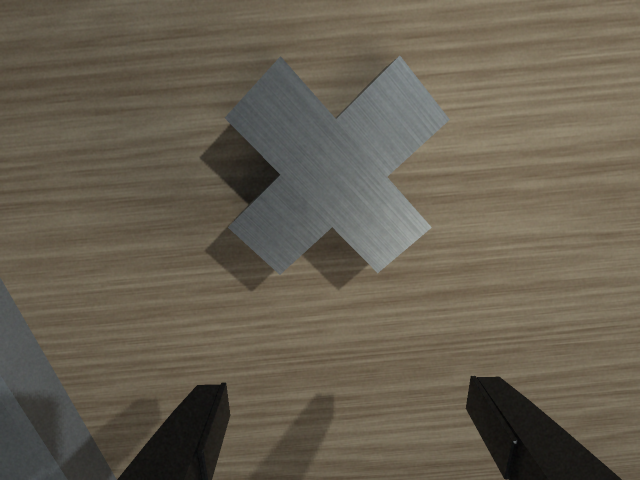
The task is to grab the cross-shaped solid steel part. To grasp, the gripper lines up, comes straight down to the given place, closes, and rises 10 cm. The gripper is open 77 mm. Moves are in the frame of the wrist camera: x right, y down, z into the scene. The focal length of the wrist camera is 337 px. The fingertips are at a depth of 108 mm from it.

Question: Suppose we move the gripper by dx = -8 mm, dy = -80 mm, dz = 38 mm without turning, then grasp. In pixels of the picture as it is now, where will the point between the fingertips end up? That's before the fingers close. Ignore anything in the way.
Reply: [322, 170]

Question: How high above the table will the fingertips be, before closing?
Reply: 9 mm

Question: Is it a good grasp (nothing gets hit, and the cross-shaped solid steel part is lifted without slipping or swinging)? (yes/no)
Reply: yes
